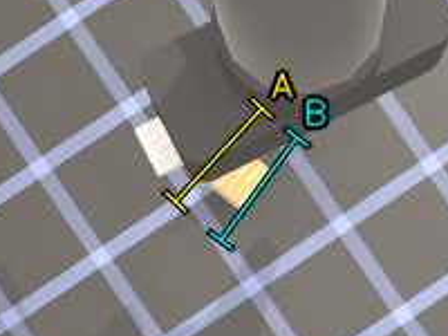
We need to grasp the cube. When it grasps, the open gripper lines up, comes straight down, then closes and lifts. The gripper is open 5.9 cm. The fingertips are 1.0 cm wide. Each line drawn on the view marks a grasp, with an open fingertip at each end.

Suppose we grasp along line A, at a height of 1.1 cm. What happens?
It's held firmly, and lifts cleanly.
